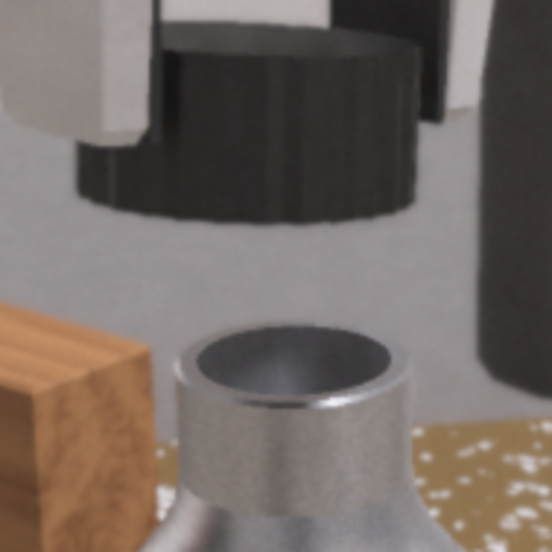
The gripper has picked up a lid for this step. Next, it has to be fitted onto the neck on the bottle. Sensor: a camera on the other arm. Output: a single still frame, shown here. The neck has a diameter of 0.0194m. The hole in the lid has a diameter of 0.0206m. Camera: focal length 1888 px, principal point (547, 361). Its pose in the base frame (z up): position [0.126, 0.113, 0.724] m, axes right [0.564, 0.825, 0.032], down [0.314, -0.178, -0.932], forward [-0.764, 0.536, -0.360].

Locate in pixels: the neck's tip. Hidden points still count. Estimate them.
(294, 359)
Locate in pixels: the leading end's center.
(247, 193)
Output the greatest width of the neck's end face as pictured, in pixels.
238 px
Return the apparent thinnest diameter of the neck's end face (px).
85 px
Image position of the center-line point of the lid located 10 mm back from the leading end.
(250, 58)
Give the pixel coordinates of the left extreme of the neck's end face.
(174, 361)
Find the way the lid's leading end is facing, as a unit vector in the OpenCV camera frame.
[-0.06, 0.97, 0.26]
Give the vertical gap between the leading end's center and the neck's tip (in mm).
17 mm
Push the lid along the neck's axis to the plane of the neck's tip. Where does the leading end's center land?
(253, 400)
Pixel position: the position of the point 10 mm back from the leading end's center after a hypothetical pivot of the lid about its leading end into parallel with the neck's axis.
(244, 60)
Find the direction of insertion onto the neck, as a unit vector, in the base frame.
[0.00, 0.00, -1.00]
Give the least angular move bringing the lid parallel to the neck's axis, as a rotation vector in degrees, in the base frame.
[5, 4, 0]
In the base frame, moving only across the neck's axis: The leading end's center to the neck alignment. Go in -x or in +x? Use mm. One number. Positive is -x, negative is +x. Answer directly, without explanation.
6
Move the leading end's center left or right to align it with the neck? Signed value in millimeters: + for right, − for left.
3
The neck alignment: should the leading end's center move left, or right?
right
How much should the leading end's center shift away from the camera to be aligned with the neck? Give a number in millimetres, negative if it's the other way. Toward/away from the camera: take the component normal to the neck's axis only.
9
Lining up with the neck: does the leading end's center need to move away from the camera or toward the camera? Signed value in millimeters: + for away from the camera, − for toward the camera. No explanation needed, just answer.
9
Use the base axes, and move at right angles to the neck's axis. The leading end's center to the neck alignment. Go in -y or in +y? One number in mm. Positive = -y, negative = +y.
-7
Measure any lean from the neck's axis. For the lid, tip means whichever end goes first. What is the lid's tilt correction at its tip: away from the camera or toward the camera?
The tip needs 6° away from the camera.
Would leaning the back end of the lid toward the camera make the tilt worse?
No
